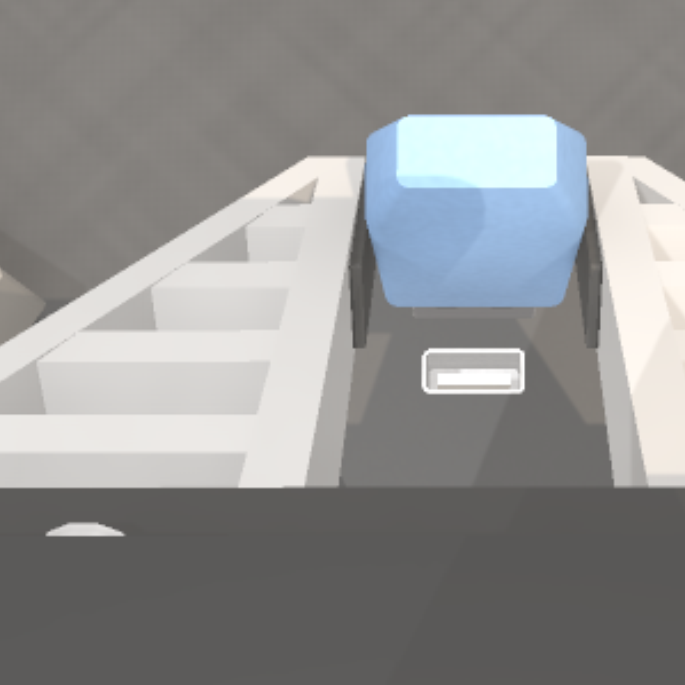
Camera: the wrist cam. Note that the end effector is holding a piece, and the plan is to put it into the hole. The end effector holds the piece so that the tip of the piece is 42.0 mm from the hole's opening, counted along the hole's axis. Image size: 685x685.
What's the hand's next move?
It's lined up and straight, so guide it straight in.
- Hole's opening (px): (473, 371)
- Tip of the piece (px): (474, 296)
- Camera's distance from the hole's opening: 17.8 cm
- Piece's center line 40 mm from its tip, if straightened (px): (474, 169)
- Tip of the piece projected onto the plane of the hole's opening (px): (473, 371)
